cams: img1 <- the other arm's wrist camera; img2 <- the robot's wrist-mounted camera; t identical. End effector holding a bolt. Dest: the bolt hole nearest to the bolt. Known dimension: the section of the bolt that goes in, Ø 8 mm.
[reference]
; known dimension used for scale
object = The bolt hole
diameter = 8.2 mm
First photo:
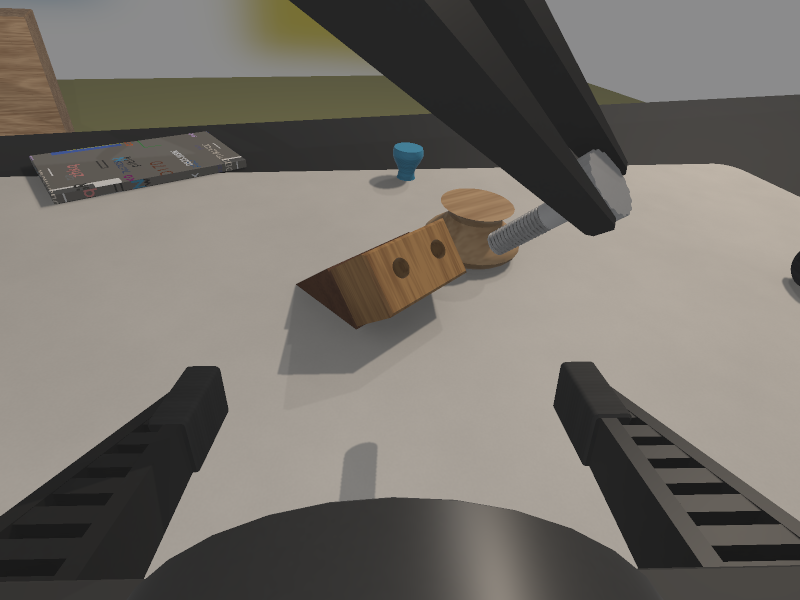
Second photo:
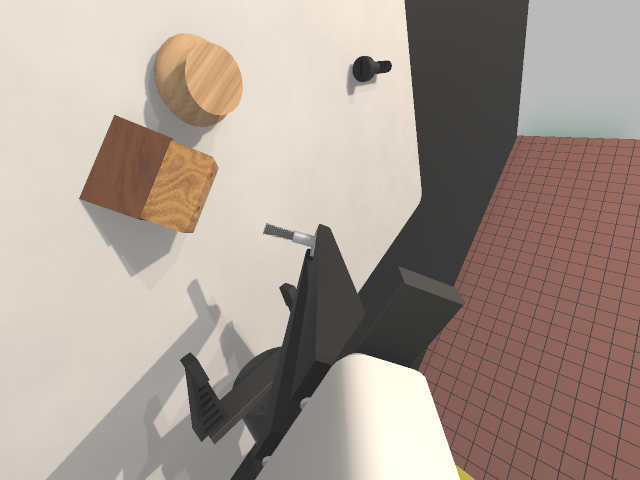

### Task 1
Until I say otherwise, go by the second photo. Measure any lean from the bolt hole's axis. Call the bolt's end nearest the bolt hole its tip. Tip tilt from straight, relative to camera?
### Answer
6.4° away from the camera.

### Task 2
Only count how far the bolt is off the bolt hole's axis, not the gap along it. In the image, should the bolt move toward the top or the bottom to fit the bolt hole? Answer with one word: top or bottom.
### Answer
bottom

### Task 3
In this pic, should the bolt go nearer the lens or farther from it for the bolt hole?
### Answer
Nearer

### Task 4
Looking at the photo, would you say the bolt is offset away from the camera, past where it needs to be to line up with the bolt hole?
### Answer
Yes

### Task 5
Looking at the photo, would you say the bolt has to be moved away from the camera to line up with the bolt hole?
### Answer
No

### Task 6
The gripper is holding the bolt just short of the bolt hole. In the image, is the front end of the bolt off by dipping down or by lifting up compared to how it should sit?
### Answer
down

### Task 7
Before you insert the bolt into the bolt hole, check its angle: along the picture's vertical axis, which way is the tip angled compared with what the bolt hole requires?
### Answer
Down
